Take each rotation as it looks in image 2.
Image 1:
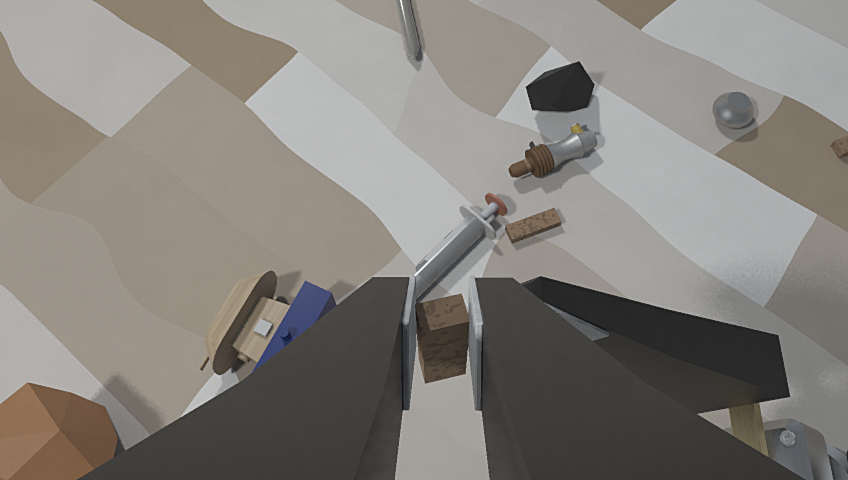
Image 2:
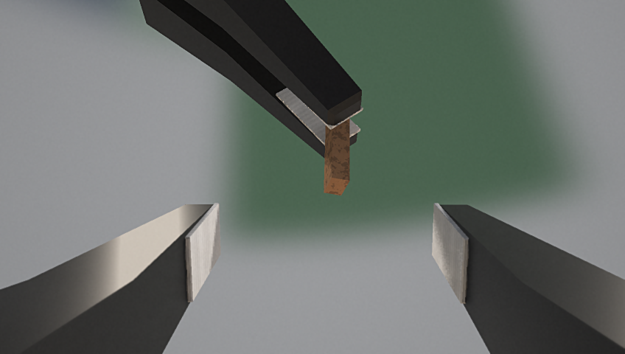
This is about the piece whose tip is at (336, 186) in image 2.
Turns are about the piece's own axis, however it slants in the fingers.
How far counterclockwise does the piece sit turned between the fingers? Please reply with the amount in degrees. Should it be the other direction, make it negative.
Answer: -14
